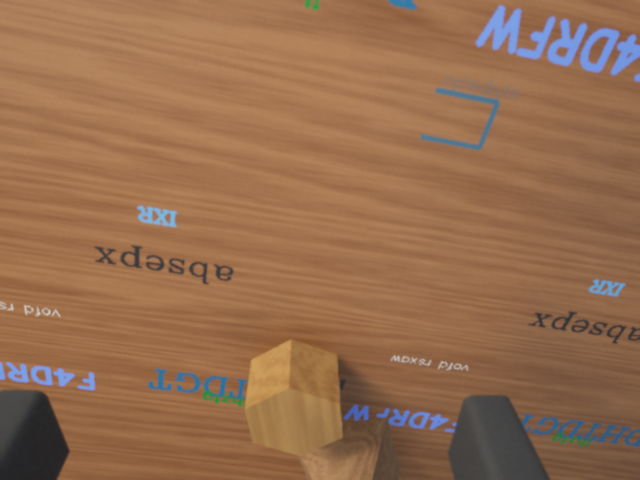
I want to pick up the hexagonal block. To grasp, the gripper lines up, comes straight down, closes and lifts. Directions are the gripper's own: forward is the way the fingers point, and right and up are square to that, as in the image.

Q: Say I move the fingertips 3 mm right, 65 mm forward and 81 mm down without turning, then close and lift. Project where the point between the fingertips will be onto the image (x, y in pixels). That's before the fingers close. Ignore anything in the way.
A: [288, 413]

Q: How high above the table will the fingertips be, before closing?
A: 10 mm

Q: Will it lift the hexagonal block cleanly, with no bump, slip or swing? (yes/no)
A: yes

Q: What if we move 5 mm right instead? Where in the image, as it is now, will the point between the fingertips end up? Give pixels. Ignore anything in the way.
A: [282, 425]
